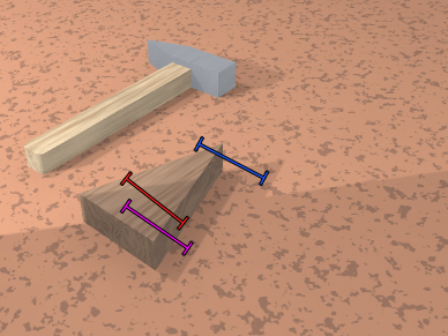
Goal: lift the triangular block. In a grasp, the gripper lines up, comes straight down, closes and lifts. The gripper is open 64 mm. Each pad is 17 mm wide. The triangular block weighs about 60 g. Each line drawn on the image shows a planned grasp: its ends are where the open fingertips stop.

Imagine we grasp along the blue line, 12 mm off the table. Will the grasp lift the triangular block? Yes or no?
Yes
